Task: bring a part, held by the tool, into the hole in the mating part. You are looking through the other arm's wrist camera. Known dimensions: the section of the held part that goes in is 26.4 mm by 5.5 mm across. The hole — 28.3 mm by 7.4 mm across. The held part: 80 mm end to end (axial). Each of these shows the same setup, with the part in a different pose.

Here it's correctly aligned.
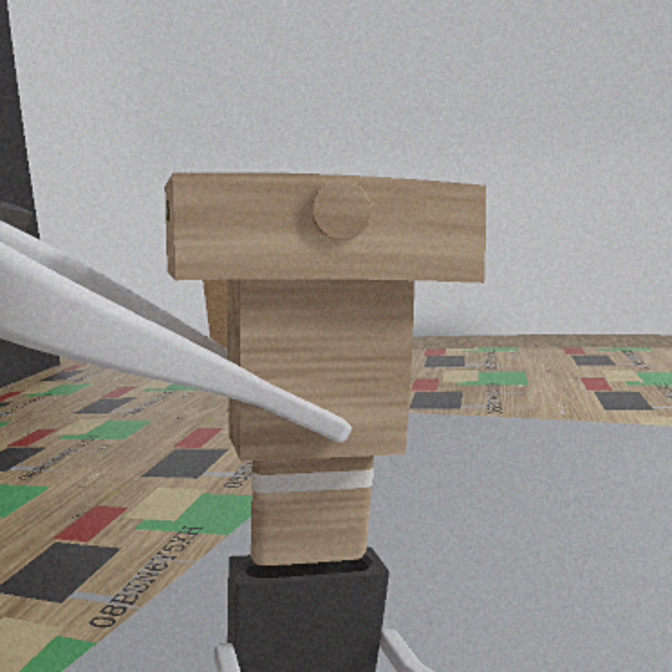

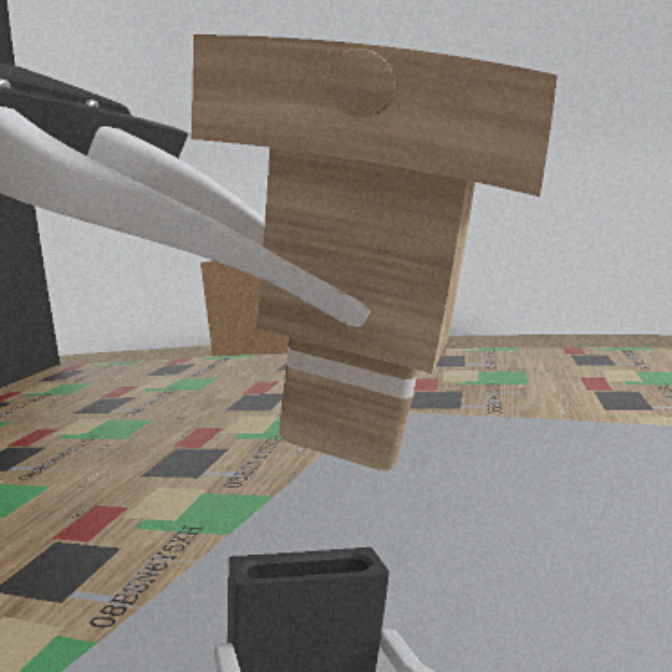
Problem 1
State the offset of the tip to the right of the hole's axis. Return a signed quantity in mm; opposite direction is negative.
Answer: 5
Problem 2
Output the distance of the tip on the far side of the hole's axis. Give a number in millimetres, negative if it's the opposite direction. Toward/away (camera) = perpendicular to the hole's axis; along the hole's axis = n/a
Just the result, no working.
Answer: 1
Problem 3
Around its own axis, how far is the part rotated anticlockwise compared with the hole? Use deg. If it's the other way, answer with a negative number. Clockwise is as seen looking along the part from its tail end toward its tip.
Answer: -33.1
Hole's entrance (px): (308, 565)
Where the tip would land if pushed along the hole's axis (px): (329, 563)

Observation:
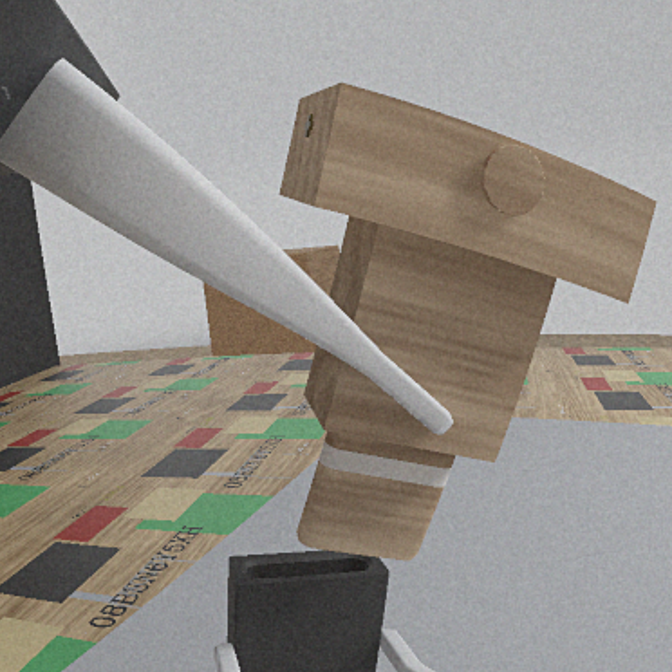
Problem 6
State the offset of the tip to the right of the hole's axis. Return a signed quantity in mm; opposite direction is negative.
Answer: 10
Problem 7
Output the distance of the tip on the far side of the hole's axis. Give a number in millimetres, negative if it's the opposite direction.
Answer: -12
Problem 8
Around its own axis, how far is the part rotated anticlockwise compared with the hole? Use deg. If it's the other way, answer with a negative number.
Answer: -1.8
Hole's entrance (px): (308, 565)
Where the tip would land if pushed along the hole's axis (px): (352, 595)

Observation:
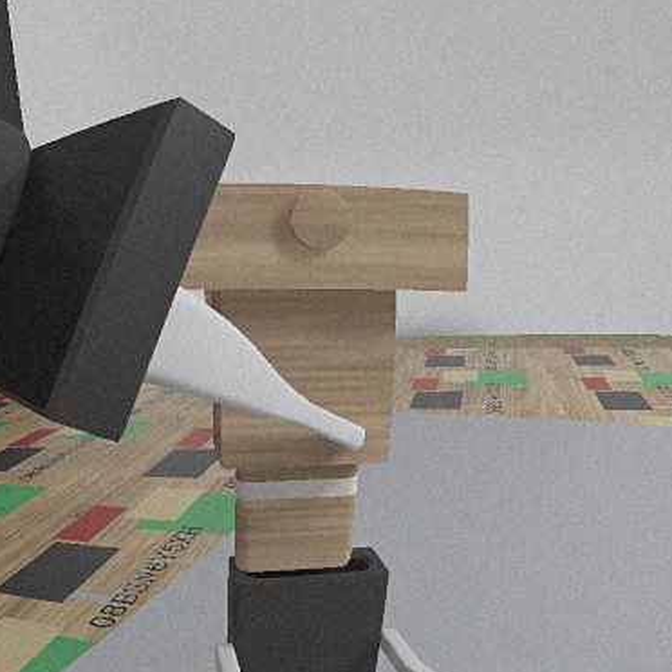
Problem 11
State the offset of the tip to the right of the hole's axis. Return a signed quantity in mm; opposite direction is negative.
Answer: -3
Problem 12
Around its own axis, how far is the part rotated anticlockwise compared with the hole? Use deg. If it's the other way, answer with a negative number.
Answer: -1.2
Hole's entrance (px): (308, 565)
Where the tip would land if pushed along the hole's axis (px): (293, 564)
